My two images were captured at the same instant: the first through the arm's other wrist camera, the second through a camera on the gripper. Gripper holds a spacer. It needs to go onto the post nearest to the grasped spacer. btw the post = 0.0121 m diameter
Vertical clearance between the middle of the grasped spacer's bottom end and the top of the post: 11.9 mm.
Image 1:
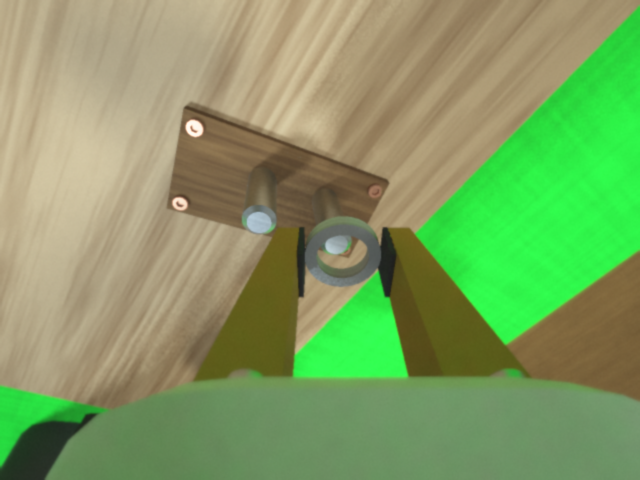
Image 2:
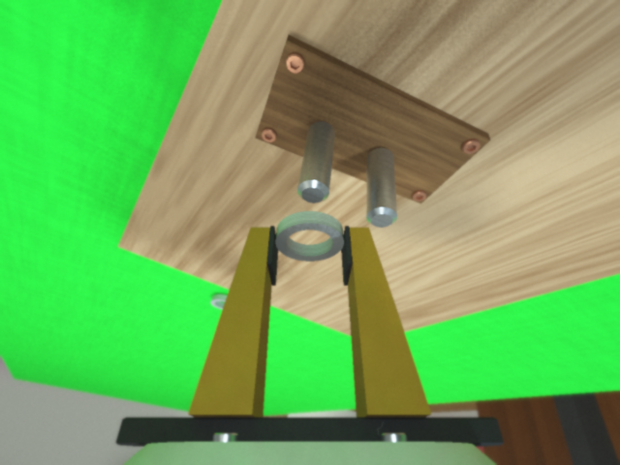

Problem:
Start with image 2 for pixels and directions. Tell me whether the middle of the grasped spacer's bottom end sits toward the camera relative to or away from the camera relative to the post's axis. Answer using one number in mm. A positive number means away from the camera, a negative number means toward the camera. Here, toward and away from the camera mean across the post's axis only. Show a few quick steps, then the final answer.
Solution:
Image 2: leading end at (309, 231), post at (312, 195)
Image 1: leading end at (341, 248), post at (336, 244)
Let g be the gap along the axis, d the offset away from image 2's camera, and s the offset to the right in image 2
s ≈ 0.8 mm
In image 2 it looks 13.2 mm out along the axis: 0.73 g + 0.68 d = 13.2
In image 1 it looks 1.6 mm out along the axis: 0.58 g - 0.77 d - 0.27 s = 1.6
Solving: g = 11.9 mm, d = 6.6 mm
Answer: 6.6
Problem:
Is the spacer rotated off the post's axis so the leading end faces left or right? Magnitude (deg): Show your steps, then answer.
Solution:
Leading end at (309, 231)
10 mm back along its center line: (309, 254)
If it were straight, that would be at (306, 254)
The difference has a component of 3.2 px right
At about 2.86 px/mm, that's 3.2 / 2.86 = 1.1 mm
Its rear end leans asin(1.1 / 10) = 6° that way, so its leading end points left
Answer: Left, 6°
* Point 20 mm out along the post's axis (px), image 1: (345, 279)
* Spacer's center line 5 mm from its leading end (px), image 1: (342, 257)
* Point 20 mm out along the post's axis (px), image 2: (306, 239)
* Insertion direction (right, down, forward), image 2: [0.11, -0.82, 0.57]
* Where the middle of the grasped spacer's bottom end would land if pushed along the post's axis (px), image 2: (313, 207)
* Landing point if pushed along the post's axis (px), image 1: (336, 229)
